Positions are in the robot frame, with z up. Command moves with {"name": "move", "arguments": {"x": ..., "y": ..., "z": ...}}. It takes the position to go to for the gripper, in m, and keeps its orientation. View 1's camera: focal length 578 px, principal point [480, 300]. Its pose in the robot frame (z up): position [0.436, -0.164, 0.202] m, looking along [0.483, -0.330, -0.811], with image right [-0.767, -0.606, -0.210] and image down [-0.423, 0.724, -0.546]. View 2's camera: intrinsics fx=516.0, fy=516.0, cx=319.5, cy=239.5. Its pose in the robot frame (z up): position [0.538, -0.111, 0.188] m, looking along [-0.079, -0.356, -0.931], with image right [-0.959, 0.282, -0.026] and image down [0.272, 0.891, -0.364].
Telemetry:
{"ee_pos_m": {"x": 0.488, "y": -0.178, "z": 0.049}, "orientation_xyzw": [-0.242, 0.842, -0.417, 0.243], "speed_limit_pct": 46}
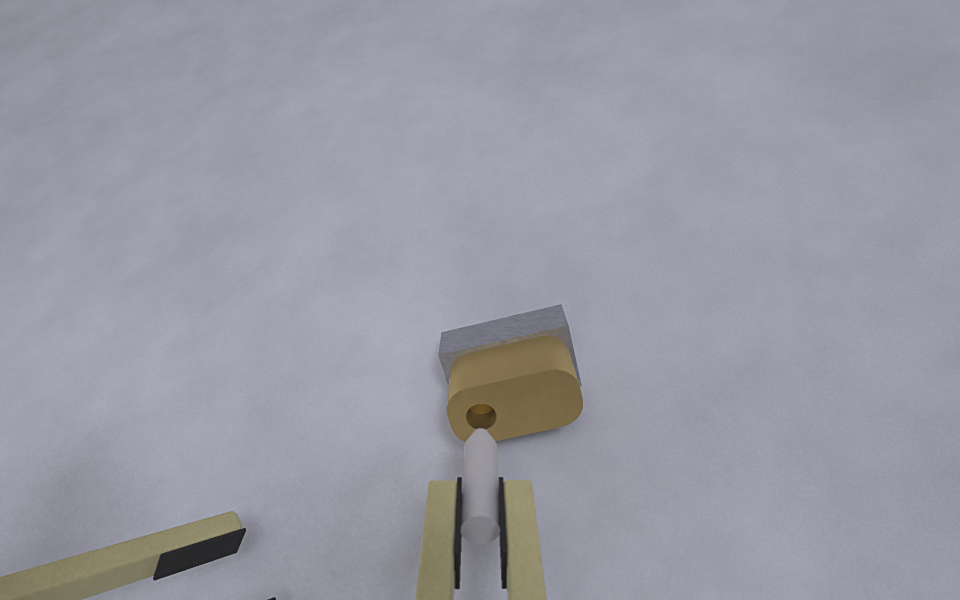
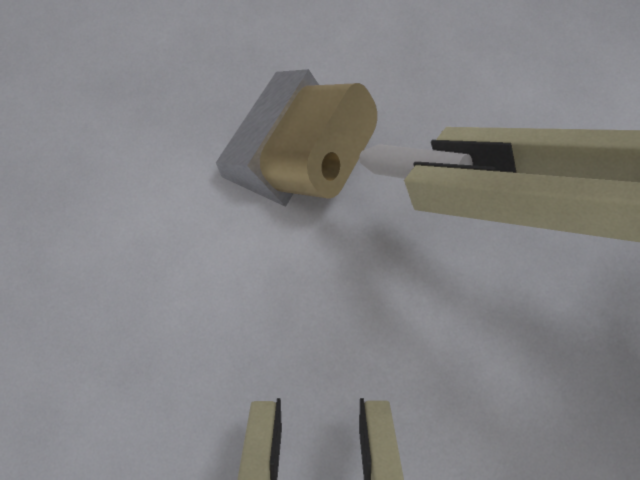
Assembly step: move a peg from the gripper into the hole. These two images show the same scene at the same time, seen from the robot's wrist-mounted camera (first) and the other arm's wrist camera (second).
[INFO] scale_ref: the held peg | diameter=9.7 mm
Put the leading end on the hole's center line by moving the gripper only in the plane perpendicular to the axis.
{"name": "move", "arguments": {"x": 0.487, "y": -0.175, "z": 0.045}}
